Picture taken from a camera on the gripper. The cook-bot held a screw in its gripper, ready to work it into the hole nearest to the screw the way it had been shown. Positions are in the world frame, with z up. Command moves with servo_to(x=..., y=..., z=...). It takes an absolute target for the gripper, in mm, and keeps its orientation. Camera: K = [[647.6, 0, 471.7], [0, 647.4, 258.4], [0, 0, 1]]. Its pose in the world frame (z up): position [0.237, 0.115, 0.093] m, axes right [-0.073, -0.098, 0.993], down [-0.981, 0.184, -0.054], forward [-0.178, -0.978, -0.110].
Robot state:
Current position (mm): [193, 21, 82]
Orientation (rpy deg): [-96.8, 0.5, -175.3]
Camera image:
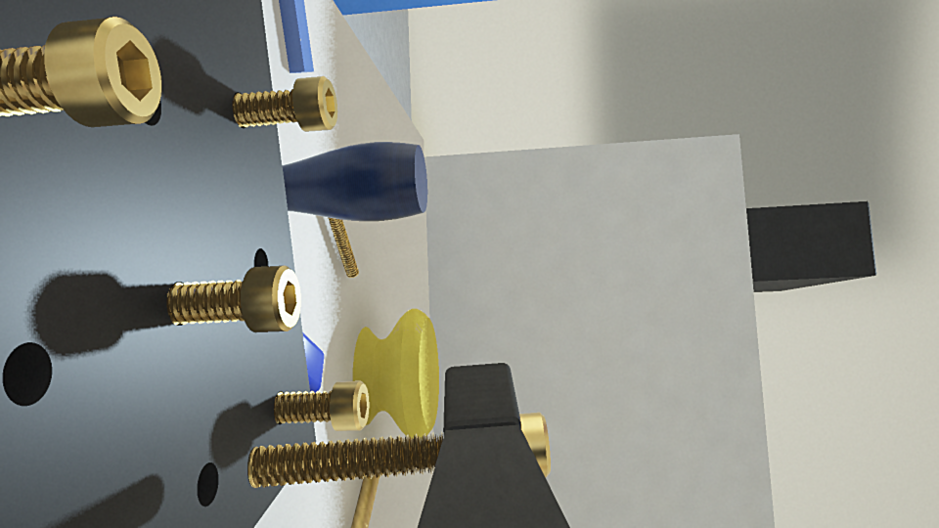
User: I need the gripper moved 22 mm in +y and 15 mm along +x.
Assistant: servo_to(x=208, y=43, z=82)
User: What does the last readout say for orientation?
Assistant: [-96.8, 0.5, -175.3]
